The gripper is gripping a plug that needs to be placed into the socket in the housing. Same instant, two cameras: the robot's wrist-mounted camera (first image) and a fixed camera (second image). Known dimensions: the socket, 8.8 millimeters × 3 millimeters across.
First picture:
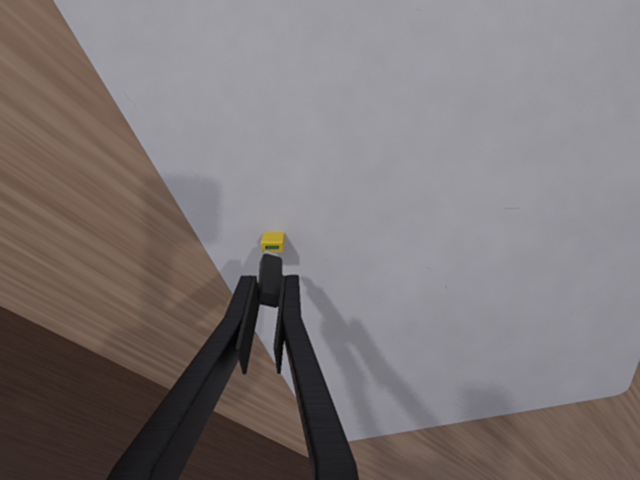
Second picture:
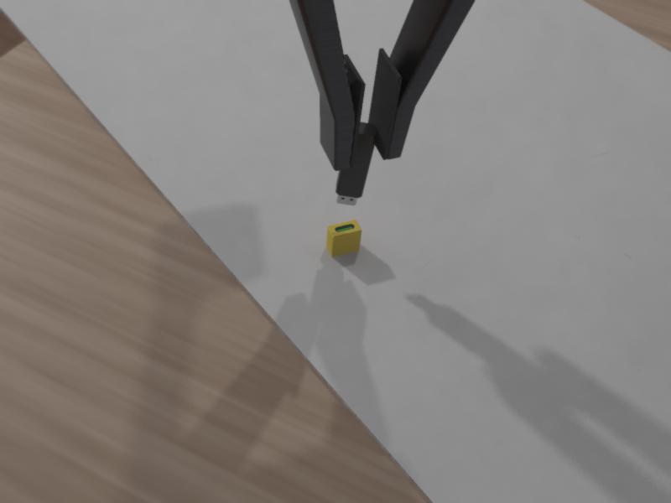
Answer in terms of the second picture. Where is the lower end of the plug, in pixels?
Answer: (346, 202)
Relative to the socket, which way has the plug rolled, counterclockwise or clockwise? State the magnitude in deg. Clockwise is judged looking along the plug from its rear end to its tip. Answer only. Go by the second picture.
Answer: Clockwise, 24.2°
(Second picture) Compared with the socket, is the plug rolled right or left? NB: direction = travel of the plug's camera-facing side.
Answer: Left
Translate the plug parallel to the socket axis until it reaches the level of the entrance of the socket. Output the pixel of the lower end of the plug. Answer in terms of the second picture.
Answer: (344, 222)
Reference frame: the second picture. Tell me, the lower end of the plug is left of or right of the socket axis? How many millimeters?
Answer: Left, 1 mm
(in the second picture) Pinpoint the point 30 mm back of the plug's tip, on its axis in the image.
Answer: (359, 146)
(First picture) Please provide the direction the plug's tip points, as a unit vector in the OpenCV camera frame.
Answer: [-0.12, -0.51, 0.85]
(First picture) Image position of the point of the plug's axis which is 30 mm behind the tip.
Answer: (270, 288)
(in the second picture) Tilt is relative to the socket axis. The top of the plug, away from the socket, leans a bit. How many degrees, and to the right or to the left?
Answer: 5.4° to the right
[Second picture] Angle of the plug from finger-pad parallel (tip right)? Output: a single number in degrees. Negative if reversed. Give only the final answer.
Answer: -6.3
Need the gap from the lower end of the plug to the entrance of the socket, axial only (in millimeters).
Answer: 11 mm
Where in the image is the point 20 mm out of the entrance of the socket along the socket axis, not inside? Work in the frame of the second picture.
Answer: (348, 194)
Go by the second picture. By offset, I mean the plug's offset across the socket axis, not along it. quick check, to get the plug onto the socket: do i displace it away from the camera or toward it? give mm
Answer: toward the camera, 3 mm
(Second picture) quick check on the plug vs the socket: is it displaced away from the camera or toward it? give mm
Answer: away from the camera, 3 mm
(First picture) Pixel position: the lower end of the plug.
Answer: (271, 253)
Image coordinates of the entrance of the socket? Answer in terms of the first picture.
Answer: (272, 247)
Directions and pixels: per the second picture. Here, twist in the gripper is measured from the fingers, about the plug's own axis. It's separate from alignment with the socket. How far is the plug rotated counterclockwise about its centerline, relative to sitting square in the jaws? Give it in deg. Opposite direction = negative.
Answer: -24.2
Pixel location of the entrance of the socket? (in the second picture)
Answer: (344, 227)
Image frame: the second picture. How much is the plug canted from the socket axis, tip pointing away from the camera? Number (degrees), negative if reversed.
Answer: -3.2
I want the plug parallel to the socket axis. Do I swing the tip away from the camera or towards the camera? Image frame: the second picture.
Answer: Away
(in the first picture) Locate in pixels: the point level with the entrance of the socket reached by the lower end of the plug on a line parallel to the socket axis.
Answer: (273, 242)
